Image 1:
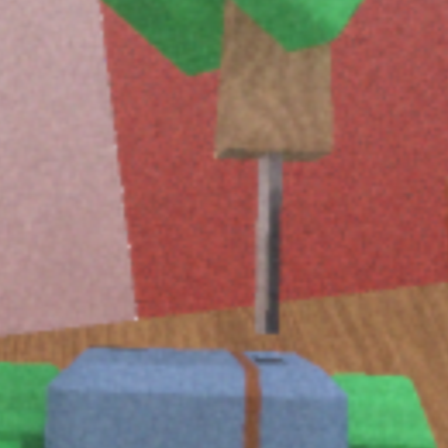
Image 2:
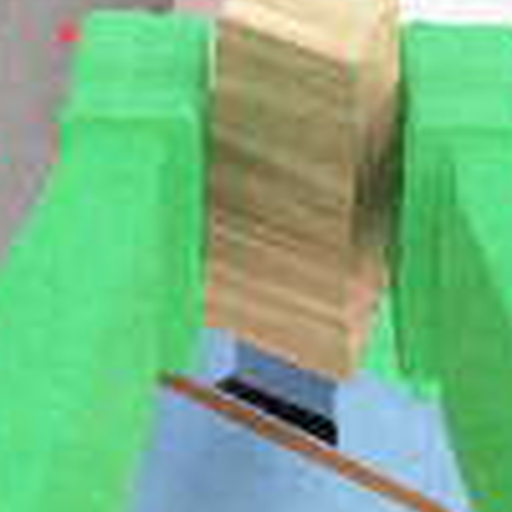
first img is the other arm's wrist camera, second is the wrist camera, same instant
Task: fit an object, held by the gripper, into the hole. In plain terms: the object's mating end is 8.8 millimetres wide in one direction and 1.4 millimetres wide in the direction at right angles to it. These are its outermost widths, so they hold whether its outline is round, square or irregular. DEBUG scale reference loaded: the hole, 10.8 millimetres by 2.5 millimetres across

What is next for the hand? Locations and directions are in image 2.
Twist the object 3.4° clockwise, as seen from its rear end. Then slide it straight in.
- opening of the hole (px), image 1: (269, 360)
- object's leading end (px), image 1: (267, 333)
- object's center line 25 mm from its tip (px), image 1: (272, 89)
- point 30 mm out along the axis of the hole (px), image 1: (275, 68)
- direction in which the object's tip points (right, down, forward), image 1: [-0.03, 0.99, -0.12]
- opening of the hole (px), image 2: (282, 401)
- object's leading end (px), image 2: (286, 392)
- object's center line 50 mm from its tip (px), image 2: (305, 68)
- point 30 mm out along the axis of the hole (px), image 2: (292, 227)
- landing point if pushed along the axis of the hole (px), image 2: (286, 406)
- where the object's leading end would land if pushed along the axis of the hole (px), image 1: (266, 360)

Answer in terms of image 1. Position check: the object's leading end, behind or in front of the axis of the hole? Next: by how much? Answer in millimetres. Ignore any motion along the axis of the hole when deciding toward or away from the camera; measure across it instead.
0 mm
